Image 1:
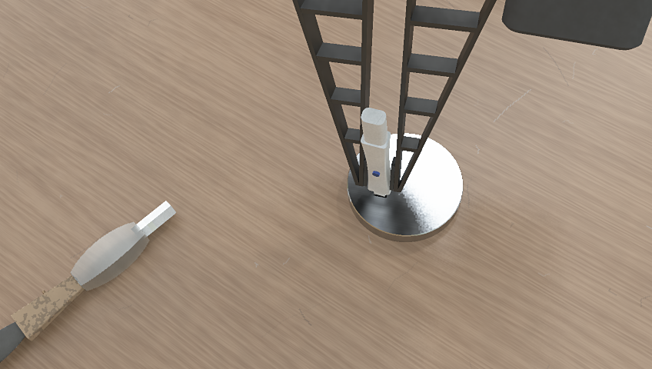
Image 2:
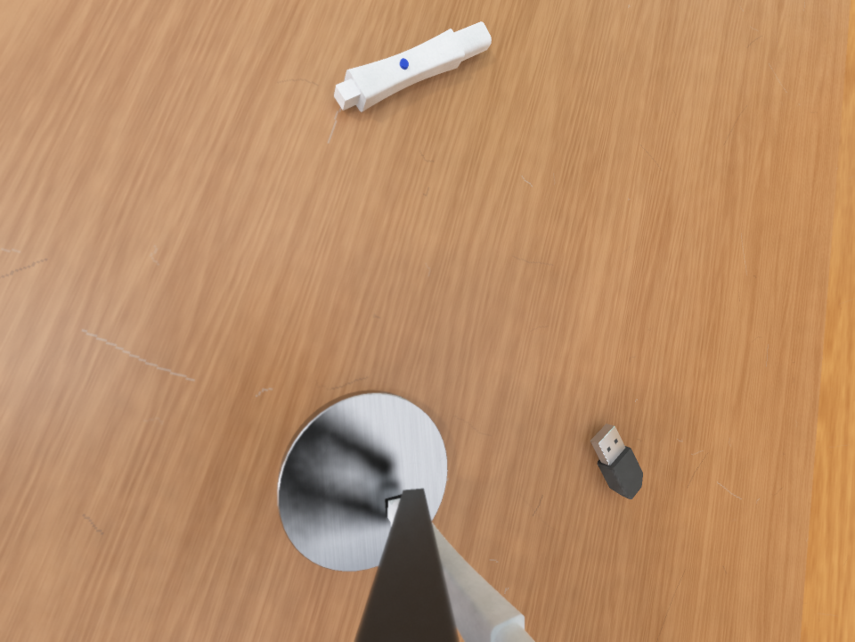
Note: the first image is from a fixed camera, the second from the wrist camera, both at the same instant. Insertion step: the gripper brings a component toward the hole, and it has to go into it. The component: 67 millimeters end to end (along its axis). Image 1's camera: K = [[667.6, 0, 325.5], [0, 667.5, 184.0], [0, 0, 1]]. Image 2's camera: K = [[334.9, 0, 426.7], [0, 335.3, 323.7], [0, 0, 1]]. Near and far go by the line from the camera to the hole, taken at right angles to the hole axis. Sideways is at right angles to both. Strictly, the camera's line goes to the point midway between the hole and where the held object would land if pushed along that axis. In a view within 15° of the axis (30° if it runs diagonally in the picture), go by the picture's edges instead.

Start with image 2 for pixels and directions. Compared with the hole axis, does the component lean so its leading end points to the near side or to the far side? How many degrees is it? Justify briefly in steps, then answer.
If it were straight, the component would be seen about 31° from end-on
It's seen about 35° from end-on
Its back end leans 35 - 31 = 4° to the far side, so its leading end points to the near side
Answer: Near side, 4°
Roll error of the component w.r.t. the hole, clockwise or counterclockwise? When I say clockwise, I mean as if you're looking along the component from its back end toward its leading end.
Clockwise
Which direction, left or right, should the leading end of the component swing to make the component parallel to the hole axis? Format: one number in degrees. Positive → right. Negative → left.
2
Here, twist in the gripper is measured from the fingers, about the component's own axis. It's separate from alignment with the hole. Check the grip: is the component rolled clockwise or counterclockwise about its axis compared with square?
Clockwise
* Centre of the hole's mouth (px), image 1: [381, 191]
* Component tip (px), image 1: [381, 190]
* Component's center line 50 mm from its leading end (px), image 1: [375, 138]
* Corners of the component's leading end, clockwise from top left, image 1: [377, 183], [388, 186], [385, 196], [374, 193]
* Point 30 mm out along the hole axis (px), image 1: [382, 158]
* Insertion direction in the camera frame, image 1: [0.06, 0.45, 0.89]
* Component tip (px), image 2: [395, 507]
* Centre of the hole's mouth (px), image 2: [394, 505]
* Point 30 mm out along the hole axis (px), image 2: [435, 566]
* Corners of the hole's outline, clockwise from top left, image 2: [385, 499], [401, 494], [403, 511], [386, 517]
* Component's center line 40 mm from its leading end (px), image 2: [471, 603]
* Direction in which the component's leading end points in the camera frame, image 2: [-0.46, 0.00, 0.89]
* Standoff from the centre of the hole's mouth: 0.9 mm
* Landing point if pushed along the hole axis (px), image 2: [394, 505]
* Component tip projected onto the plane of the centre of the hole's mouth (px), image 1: [381, 191]
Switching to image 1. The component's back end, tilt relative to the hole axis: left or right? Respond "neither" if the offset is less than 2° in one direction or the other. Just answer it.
Left
